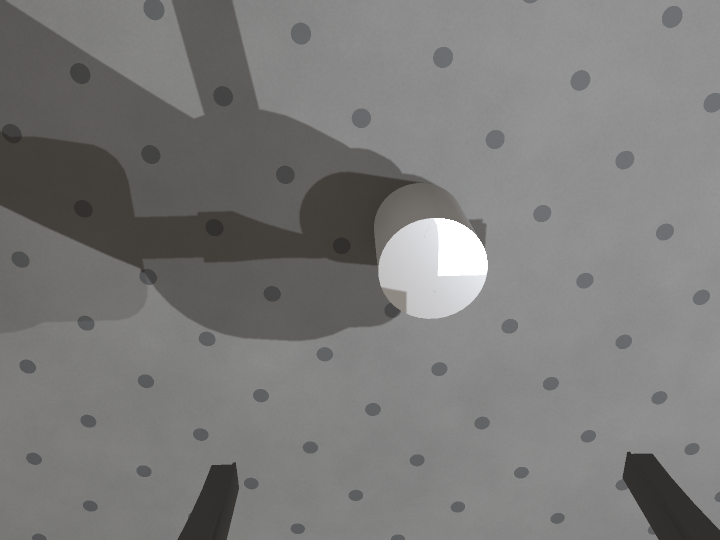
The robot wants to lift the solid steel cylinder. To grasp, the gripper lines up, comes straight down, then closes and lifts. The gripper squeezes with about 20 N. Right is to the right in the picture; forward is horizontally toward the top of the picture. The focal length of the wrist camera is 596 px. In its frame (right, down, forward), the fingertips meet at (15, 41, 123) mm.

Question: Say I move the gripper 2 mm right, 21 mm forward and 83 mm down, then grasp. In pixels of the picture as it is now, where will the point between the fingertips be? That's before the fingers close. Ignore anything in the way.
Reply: (410, 237)

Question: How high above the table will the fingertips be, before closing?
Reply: 23 mm

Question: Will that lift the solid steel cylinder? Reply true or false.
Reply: true
